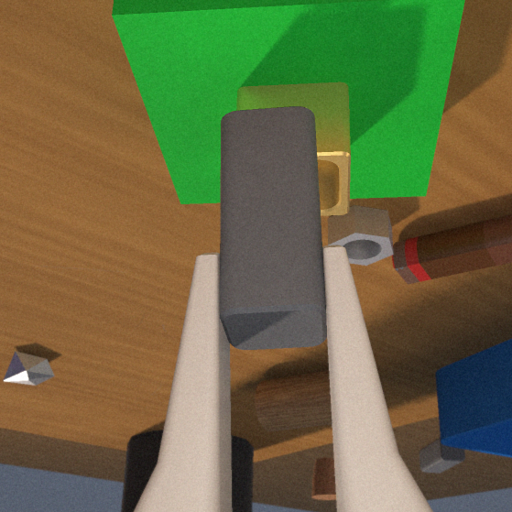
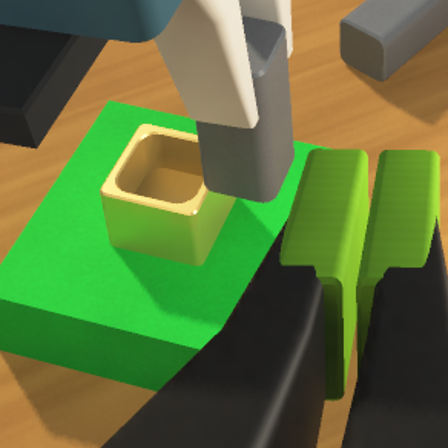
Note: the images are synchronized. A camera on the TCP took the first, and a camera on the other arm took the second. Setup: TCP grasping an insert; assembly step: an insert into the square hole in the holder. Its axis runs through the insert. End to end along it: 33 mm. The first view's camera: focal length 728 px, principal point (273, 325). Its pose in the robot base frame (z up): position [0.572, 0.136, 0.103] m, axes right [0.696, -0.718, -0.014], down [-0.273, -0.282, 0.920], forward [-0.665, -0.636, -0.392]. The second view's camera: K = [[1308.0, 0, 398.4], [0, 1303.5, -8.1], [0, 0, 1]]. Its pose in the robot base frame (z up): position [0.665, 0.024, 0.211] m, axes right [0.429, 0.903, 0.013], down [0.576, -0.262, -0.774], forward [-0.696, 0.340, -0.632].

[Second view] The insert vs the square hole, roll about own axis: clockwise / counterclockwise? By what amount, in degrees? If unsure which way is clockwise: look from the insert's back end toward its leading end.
0°
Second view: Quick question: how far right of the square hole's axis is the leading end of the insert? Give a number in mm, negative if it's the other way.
15
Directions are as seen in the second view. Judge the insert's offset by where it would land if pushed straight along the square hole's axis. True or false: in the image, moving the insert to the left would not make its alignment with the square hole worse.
True
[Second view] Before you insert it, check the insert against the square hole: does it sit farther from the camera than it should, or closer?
Closer
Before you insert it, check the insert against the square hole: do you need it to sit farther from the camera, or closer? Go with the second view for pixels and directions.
Farther
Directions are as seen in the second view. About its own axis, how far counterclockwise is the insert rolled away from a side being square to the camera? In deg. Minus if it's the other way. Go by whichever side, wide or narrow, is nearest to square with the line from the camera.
-25
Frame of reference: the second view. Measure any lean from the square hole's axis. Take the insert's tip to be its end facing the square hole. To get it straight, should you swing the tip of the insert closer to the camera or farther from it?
closer
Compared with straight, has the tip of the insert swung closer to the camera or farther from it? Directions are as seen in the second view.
farther
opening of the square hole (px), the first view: (294, 188)
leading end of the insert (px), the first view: (270, 135)
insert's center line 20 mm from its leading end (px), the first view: (273, 248)
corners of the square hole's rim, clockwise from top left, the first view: (245, 164), (339, 160), (339, 210), (255, 213)
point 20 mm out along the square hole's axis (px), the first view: (294, 292)
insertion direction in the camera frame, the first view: [0.01, -0.92, 0.39]
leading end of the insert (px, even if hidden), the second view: (250, 170)
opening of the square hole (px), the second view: (166, 166)
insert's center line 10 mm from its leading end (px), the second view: (246, 134)
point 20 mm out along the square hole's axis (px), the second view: (155, 88)
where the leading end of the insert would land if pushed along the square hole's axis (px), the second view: (250, 172)
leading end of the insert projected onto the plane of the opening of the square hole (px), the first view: (270, 133)
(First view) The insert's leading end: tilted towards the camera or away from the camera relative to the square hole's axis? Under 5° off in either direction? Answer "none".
none
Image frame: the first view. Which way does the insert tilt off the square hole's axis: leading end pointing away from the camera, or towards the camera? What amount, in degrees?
0°
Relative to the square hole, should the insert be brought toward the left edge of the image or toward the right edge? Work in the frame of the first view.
It should be brought toward the right edge.
